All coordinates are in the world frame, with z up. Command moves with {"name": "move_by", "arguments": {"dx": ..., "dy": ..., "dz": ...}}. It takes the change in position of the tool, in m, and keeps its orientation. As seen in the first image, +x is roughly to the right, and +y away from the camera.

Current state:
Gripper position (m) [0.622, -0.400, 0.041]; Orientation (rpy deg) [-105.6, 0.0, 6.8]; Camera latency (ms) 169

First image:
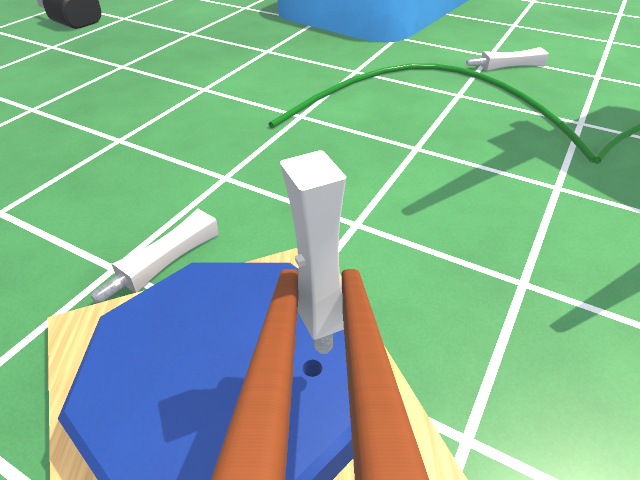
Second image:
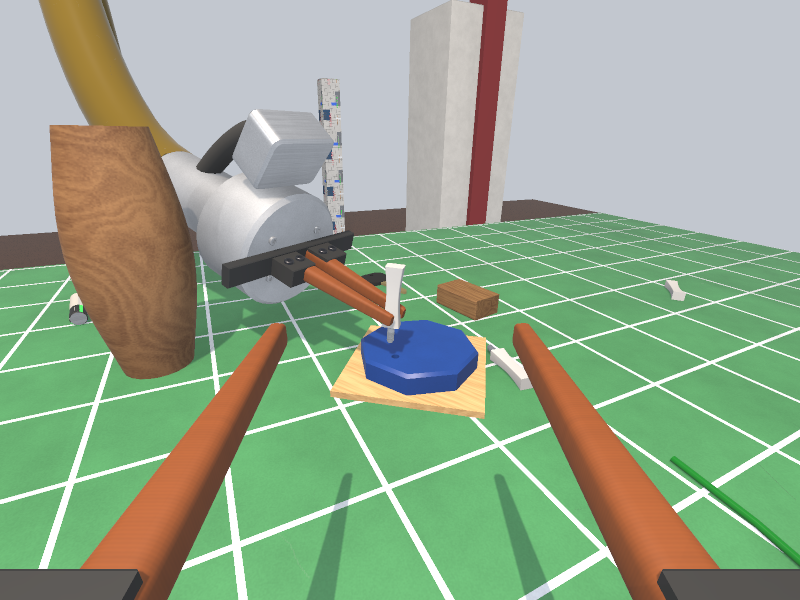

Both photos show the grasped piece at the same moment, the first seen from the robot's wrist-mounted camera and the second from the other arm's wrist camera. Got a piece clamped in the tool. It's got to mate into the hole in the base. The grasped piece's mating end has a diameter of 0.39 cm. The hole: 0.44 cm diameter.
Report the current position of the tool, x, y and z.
[0.622, -0.400, 0.041]

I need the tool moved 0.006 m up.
{"name": "move_by", "arguments": {"dx": 0.000, "dy": 0.000, "dz": 0.006}}
